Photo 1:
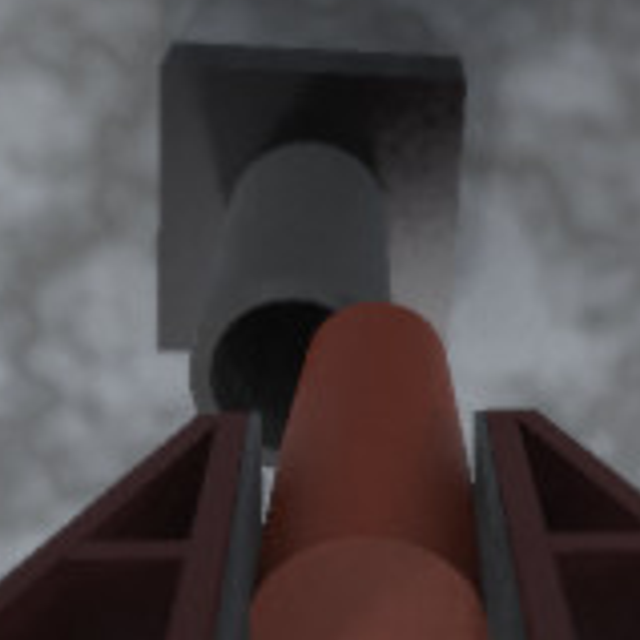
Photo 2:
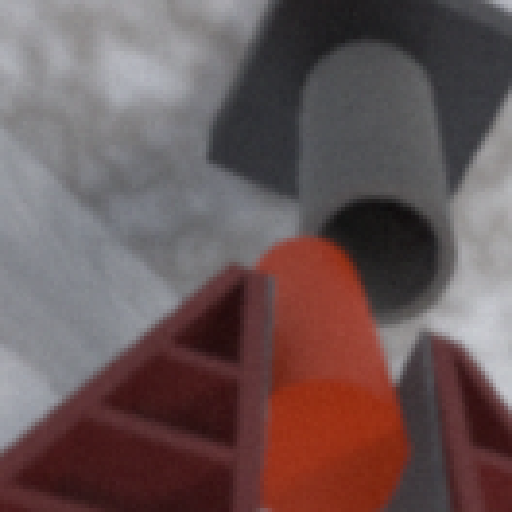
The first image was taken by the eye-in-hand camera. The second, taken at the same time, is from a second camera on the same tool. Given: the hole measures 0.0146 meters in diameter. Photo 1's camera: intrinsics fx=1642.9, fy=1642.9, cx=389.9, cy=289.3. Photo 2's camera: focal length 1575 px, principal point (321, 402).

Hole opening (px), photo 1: (292, 376)
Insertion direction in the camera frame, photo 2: [0.00, -0.51, 0.86]
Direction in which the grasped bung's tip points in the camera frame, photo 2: [-0.06, -0.45, 0.89]
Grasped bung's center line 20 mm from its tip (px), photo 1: (372, 489)
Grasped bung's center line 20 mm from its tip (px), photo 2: (312, 366)
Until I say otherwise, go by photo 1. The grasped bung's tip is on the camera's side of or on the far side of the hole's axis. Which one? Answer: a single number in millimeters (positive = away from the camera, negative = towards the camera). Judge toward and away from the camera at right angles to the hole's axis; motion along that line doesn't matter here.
-3.9
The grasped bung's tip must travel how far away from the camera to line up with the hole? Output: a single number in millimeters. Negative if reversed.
+3.9
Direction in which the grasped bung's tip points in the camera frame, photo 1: [0.01, -0.41, 0.91]
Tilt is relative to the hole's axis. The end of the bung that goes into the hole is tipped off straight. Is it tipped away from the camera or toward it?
toward
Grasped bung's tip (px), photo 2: (303, 287)
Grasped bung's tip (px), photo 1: (377, 365)
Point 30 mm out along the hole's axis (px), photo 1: (277, 538)
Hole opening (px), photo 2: (376, 256)
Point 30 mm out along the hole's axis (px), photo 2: (384, 392)
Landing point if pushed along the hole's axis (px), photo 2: (304, 261)
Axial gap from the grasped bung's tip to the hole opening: 6.5 mm
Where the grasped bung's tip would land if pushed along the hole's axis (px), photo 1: (376, 337)
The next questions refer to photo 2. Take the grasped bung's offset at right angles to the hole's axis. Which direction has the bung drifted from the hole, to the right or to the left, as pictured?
It has drifted to the left.
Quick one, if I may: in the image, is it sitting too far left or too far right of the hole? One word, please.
left
